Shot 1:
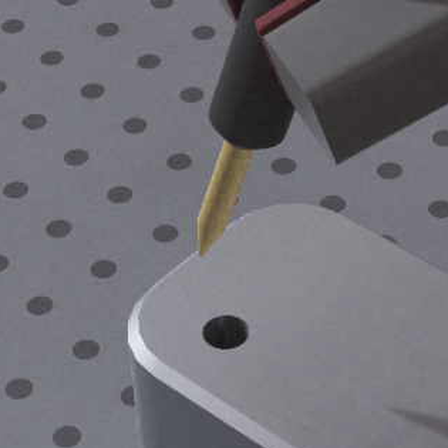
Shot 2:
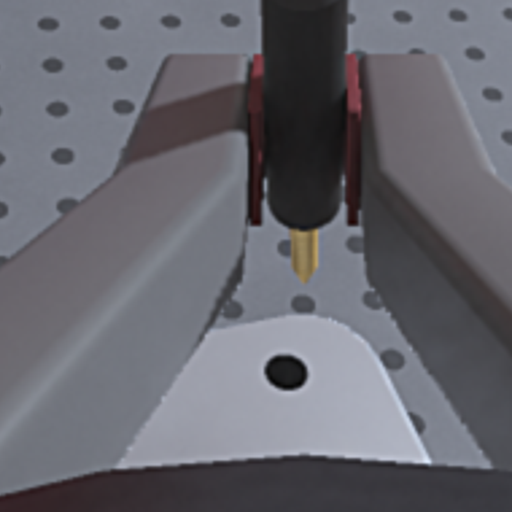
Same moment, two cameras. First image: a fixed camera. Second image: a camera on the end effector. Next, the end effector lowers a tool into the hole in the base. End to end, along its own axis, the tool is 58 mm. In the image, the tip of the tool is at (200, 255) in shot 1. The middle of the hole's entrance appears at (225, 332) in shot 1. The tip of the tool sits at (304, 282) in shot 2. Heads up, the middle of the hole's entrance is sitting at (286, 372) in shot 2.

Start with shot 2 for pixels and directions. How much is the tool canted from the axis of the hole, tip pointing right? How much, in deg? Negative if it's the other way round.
+5

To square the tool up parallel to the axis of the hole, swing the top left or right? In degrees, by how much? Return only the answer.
Right, 5°

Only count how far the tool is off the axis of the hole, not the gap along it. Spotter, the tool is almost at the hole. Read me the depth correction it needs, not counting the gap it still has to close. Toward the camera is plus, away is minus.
+2 mm

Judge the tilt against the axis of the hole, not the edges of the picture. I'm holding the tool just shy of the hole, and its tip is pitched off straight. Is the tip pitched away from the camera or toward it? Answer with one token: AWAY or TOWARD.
AWAY
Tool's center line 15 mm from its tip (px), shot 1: (238, 149)
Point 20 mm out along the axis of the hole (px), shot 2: (310, 250)
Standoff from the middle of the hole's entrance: 12 mm
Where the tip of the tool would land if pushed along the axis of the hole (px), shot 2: (289, 356)
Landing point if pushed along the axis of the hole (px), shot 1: (205, 337)
